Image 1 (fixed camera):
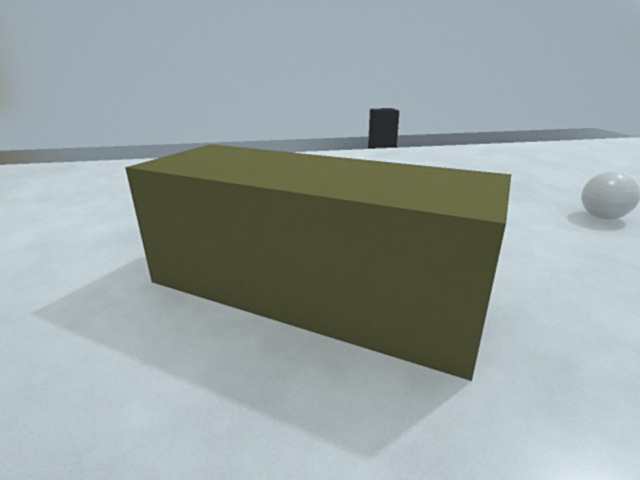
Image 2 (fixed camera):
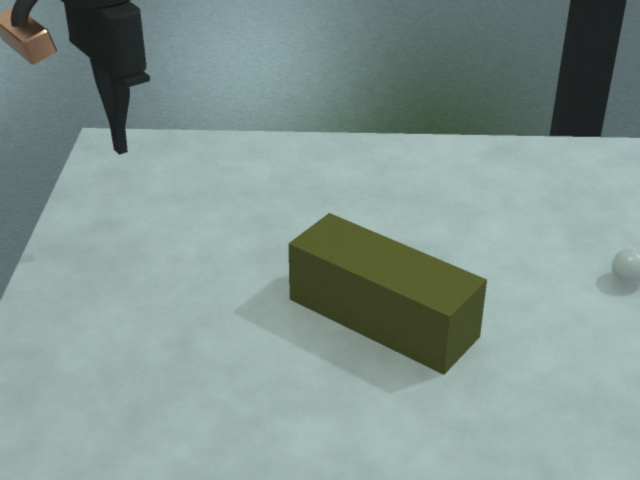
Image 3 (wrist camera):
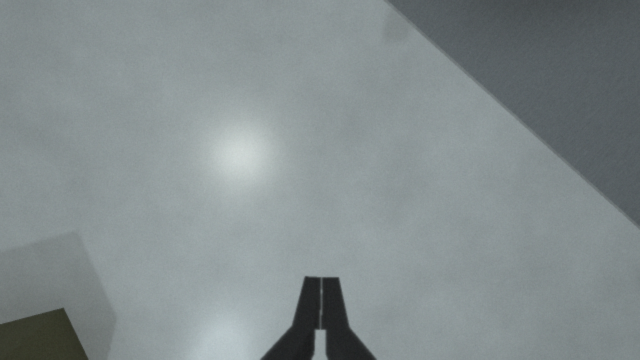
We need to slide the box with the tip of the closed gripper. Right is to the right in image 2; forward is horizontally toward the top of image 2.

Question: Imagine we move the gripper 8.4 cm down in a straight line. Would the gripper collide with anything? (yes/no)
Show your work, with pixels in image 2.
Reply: Path of the gripper's tip: (120, 150) to (130, 223)
Height above the table: 10.8 cm to 2.3 cm
Nothing is in the way.
Answer: no
